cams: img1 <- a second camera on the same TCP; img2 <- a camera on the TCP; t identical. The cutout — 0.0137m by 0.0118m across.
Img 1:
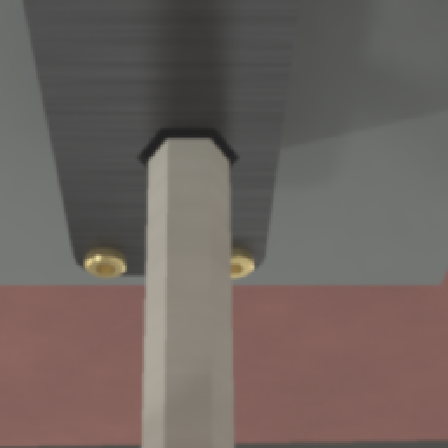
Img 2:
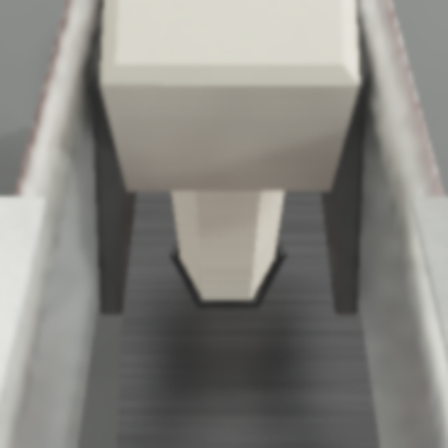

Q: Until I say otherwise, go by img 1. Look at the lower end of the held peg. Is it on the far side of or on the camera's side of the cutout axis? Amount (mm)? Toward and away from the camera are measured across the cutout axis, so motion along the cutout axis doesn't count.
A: camera's side, 1 mm

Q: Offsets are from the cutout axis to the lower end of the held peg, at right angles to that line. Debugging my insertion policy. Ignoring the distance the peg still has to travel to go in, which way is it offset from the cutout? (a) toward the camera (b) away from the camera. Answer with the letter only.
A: a

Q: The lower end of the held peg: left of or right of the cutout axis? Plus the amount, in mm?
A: 0 mm

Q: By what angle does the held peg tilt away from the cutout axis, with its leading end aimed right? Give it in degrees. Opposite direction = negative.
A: 0
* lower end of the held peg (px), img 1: [188, 161]
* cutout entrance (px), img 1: [188, 157]
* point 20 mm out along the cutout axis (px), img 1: [188, 274]
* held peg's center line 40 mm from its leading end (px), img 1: [188, 412]
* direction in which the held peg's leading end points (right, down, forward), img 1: [0.00, -0.92, 0.40]
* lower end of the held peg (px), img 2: [227, 258]
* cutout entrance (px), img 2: [228, 254]
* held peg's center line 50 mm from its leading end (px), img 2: [228, 144]
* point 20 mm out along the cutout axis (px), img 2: [228, 216]
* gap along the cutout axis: 1 mm
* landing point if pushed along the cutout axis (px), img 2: [227, 260]
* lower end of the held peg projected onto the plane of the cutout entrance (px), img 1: [188, 154]

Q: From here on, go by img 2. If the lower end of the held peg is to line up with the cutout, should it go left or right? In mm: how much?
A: 0 mm
